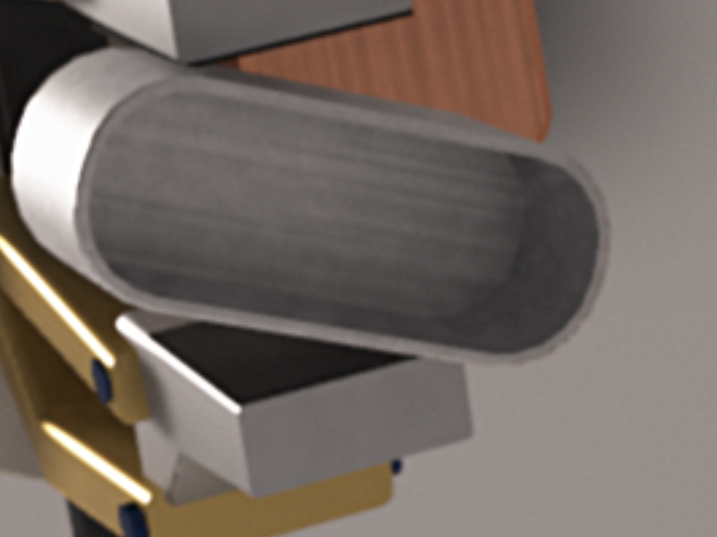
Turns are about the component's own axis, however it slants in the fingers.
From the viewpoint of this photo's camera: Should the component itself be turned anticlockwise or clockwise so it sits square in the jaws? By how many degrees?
24° anticlockwise
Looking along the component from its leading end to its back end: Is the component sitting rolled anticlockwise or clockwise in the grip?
clockwise
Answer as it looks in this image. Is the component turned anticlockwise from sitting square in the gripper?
no
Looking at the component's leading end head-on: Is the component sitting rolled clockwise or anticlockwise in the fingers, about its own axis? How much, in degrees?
24° clockwise
